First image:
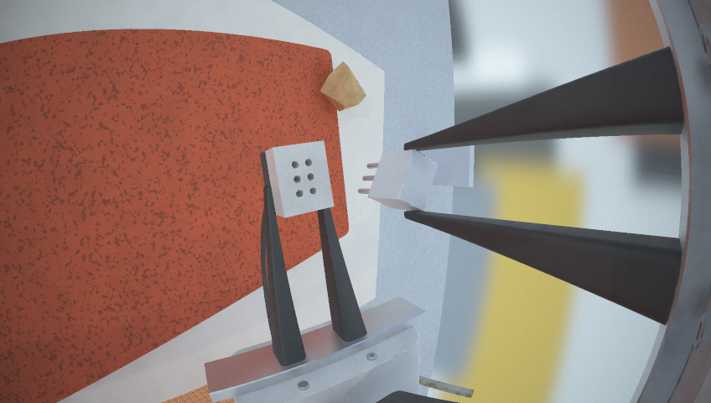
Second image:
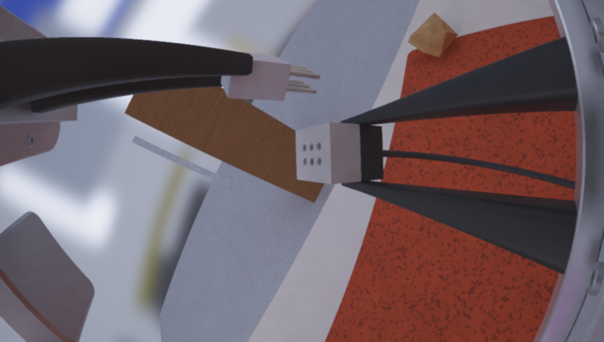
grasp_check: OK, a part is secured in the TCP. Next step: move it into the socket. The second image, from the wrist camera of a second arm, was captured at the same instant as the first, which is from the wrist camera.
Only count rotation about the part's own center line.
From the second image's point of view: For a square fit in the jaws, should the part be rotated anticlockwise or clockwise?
anticlockwise
